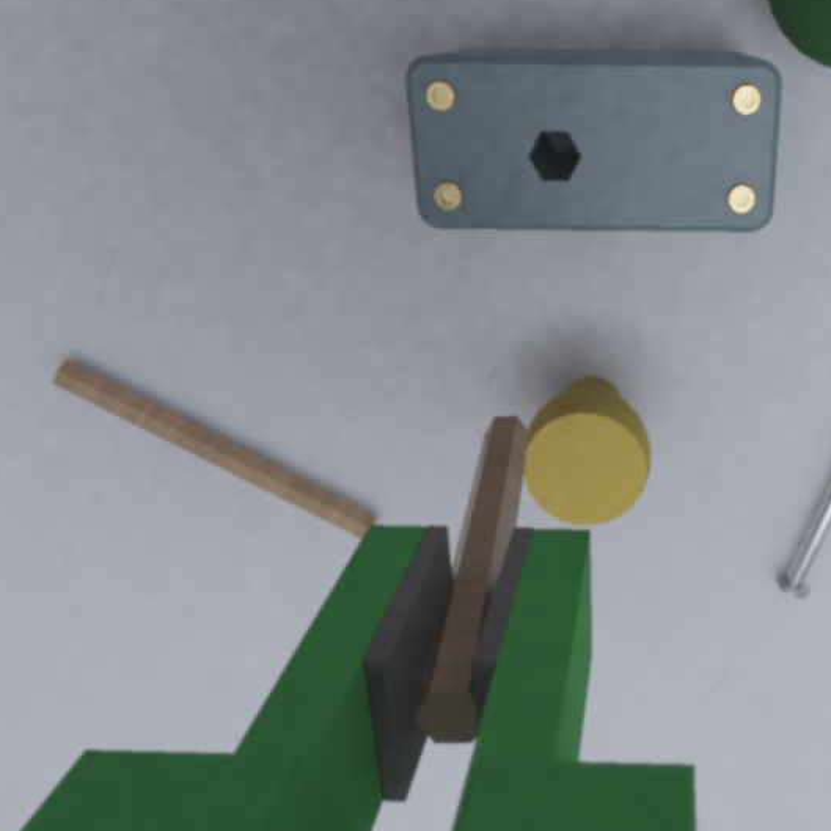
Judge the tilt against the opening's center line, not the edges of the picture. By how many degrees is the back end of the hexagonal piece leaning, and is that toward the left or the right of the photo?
2°, toward the right.
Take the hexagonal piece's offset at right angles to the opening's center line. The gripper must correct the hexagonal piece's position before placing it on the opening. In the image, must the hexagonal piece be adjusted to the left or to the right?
To the right
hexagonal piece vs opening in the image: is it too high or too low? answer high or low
low
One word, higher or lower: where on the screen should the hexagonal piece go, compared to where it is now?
higher
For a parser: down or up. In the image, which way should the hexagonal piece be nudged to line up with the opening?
up
